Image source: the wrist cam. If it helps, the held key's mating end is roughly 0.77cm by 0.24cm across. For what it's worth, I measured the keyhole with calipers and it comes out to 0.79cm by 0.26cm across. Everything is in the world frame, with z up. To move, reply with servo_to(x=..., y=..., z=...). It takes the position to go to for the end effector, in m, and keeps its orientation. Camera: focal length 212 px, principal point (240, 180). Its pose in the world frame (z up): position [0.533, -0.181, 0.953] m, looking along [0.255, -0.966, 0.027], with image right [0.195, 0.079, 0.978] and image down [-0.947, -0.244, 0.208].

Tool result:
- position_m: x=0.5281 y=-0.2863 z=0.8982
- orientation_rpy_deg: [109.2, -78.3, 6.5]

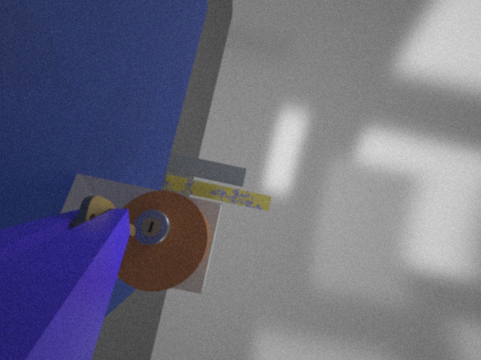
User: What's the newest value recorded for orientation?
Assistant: [109.2, -78.3, 6.5]
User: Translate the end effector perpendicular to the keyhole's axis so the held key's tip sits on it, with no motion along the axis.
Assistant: servo_to(x=0.5322, y=-0.2863, z=0.8981)
